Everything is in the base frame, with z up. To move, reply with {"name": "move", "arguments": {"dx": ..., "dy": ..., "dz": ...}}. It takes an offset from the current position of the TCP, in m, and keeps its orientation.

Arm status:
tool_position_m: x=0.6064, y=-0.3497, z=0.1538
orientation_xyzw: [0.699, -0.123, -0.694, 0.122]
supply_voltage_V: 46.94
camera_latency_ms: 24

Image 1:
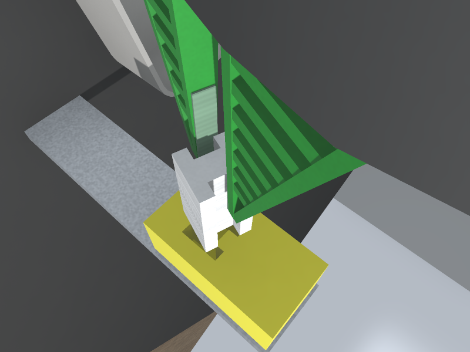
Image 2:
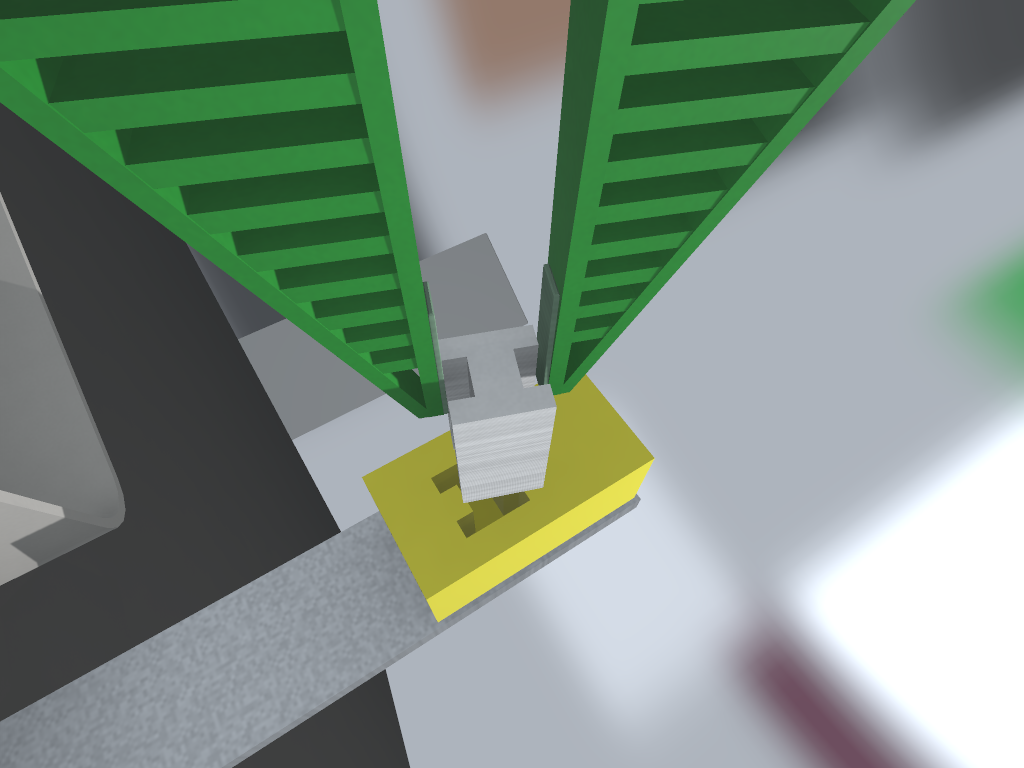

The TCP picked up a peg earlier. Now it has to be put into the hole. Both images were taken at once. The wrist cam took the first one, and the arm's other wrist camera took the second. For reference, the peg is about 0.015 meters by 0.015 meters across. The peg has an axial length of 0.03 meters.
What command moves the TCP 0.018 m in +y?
{"name": "move", "arguments": {"dx": 0.0000, "dy": 0.0180, "dz": 0.0000}}
